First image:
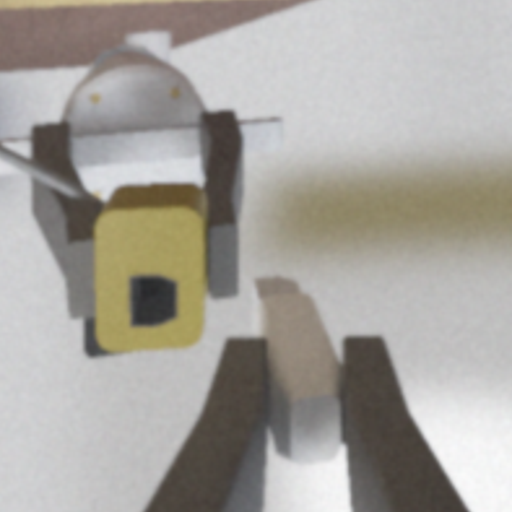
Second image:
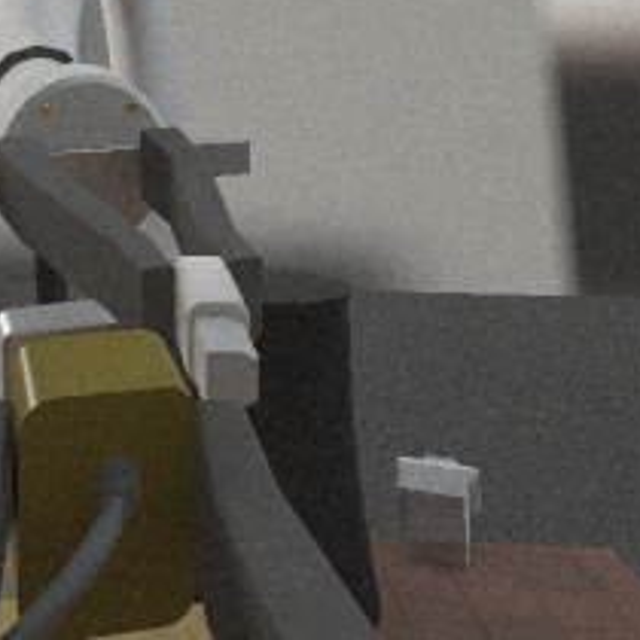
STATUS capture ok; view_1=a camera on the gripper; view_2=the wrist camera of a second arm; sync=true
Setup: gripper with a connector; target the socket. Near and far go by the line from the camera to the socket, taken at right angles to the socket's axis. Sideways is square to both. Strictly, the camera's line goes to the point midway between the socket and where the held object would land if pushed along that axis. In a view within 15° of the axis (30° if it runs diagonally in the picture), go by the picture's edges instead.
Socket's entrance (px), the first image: (153, 300)
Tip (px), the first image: (275, 300)
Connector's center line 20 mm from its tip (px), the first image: (289, 346)
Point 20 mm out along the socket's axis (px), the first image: (144, 342)
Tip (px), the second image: (232, 380)
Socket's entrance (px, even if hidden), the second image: (95, 408)
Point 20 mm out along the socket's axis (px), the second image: (79, 352)
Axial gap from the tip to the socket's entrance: 18 mm
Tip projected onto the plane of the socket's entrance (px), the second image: (263, 432)
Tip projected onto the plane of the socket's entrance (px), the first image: (272, 266)
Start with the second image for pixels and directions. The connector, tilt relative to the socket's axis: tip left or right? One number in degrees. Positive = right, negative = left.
-6
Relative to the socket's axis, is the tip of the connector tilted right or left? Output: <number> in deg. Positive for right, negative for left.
-6
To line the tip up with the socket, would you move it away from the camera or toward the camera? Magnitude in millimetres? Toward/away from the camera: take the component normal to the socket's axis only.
Toward, 20 mm
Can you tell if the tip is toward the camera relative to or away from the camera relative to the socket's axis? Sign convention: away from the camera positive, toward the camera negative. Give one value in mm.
20
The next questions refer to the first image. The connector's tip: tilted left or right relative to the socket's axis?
Left
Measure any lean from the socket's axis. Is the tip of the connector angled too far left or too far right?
Too far left
